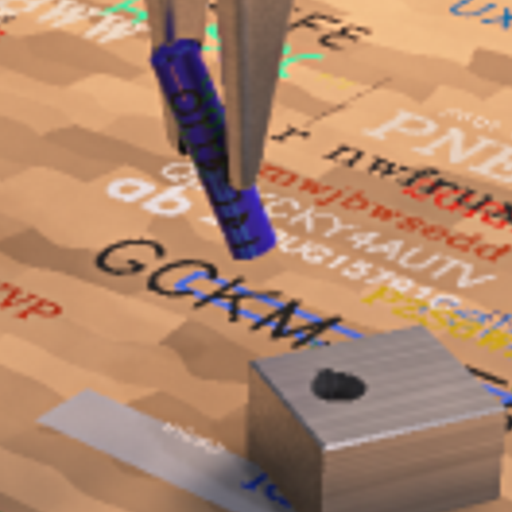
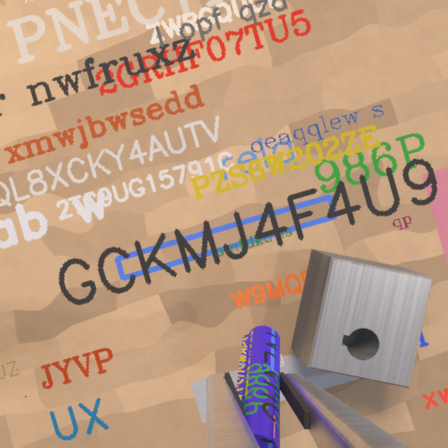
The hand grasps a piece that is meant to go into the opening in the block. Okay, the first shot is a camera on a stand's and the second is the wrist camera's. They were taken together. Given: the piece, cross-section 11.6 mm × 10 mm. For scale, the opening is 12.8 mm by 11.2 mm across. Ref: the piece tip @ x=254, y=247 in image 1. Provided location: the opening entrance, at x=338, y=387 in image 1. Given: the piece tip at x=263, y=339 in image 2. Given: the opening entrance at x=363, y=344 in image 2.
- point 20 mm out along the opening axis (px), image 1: x=342, y=298
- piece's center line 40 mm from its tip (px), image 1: x=183, y=77
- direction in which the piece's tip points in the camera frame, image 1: [0.39, 0.79, 0.47]
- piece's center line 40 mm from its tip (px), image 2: x=258, y=432
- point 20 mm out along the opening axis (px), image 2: x=391, y=365
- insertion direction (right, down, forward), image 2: [0.02, -0.03, 1.00]
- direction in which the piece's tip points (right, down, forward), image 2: [0.26, -0.30, 0.92]
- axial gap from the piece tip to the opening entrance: 13.0 mm
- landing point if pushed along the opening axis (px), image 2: x=255, y=327
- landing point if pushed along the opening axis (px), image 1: x=253, y=302
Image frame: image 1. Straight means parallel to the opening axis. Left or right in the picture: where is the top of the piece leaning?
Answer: Left
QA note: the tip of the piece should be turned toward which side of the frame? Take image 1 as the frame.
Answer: Left
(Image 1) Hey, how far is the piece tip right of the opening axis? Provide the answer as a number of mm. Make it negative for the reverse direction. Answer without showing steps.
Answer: -17.8
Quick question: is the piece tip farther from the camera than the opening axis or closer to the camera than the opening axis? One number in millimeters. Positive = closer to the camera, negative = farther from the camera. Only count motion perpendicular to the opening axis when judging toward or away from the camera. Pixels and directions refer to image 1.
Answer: -32.9
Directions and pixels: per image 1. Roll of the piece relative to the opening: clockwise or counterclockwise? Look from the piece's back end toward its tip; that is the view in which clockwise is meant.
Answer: counterclockwise
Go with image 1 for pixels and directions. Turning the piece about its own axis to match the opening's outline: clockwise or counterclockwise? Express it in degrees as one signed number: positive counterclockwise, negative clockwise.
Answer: -12
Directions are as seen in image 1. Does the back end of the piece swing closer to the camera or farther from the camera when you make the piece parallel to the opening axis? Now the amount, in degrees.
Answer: closer, 2 deg
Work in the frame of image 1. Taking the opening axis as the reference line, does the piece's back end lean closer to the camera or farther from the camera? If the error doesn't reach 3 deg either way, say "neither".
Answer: neither
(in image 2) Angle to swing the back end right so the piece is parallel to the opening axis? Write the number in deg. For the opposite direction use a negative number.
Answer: +14
